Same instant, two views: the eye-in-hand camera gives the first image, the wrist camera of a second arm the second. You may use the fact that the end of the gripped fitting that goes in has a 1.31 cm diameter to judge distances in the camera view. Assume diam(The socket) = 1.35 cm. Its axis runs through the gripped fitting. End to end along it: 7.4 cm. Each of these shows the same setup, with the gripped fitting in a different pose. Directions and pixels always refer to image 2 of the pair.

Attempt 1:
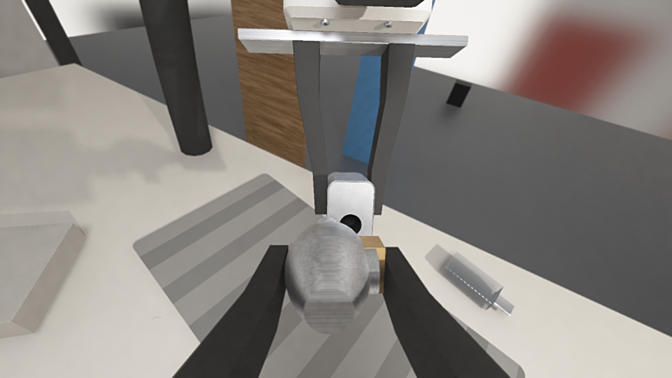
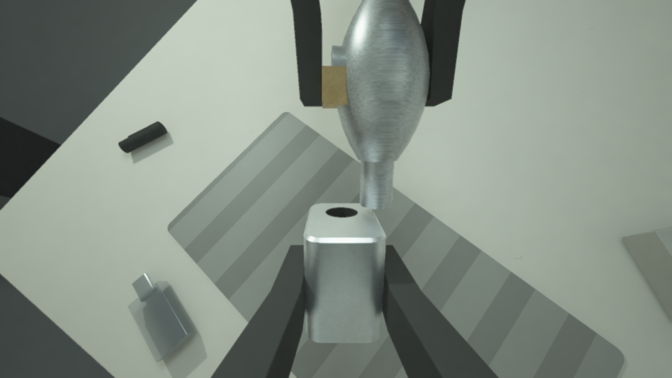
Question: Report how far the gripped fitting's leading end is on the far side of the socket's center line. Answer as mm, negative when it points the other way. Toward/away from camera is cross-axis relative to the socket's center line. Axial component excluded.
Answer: 2

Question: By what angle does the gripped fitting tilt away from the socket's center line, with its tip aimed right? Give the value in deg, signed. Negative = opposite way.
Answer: 0
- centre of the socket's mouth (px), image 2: [341, 212]

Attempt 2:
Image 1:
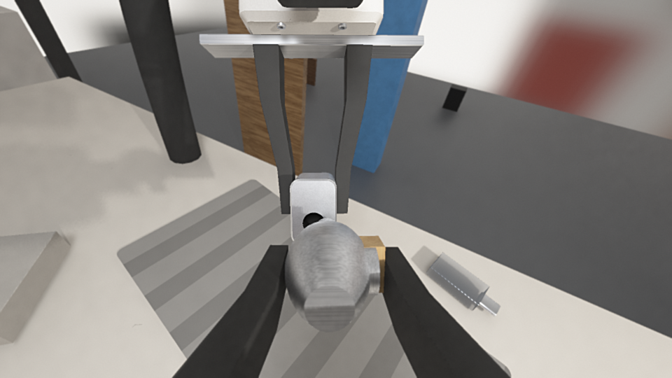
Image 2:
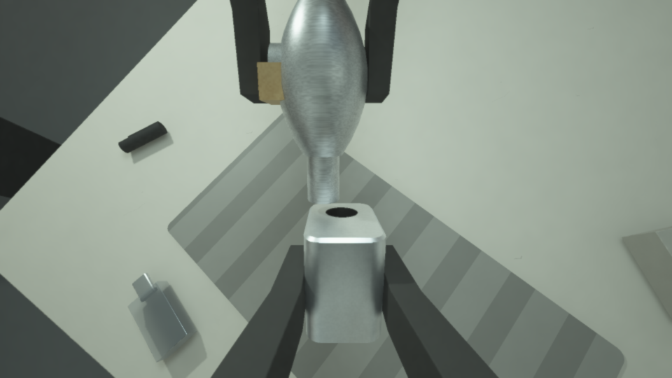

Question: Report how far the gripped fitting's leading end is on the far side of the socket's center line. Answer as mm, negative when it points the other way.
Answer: 2

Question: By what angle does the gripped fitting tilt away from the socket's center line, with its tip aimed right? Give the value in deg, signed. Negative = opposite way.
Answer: 0
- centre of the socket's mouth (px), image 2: [341, 212]

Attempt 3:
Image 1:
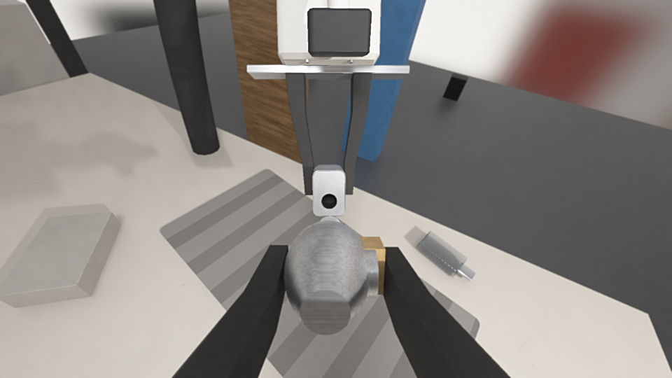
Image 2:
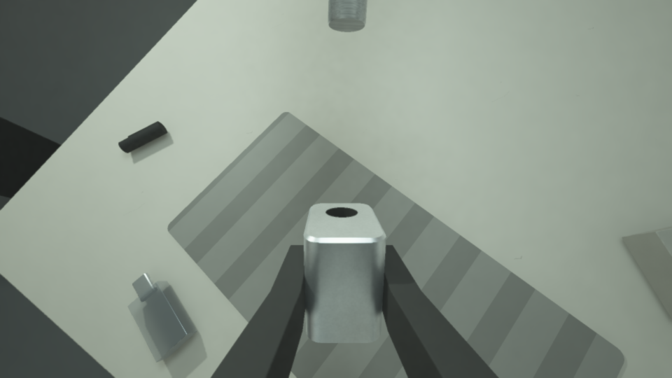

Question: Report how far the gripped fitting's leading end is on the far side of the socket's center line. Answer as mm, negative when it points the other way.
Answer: -3

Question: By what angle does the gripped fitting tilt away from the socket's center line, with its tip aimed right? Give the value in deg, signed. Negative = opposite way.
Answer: -2
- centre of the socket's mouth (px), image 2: [341, 212]

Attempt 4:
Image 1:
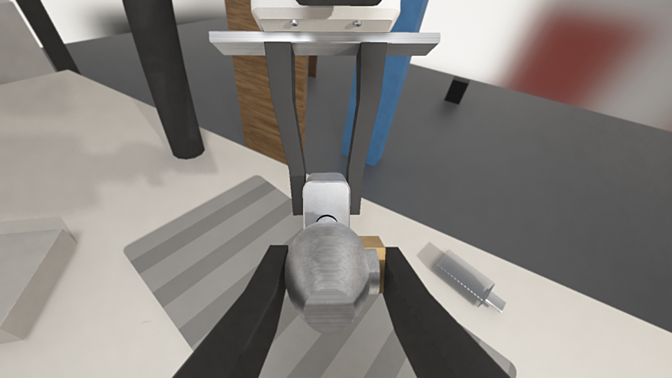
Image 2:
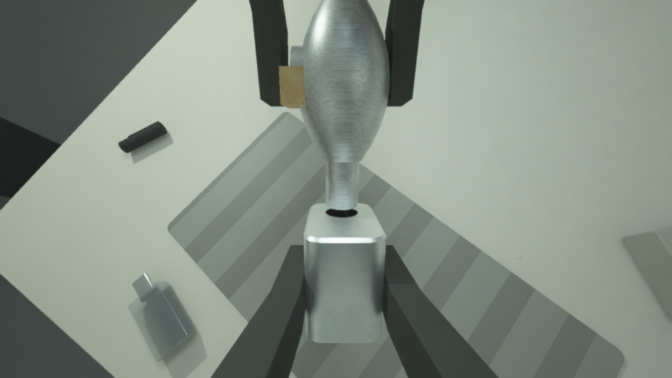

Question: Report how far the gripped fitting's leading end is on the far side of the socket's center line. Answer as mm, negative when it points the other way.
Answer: 0

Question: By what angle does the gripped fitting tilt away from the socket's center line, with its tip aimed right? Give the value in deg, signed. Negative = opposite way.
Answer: 0
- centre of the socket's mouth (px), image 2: [341, 212]

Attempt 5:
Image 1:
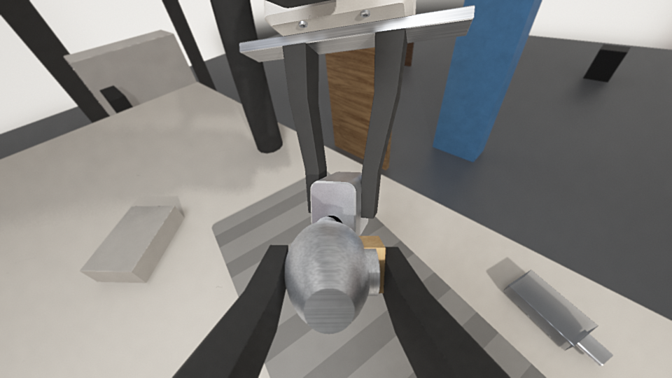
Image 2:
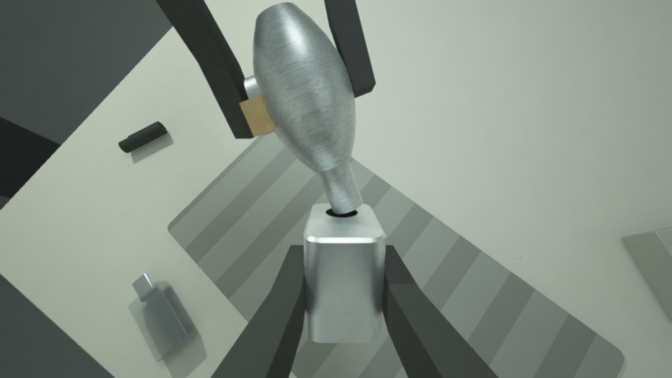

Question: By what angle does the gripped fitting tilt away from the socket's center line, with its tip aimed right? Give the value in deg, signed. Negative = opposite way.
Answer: 20
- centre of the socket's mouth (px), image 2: [341, 212]
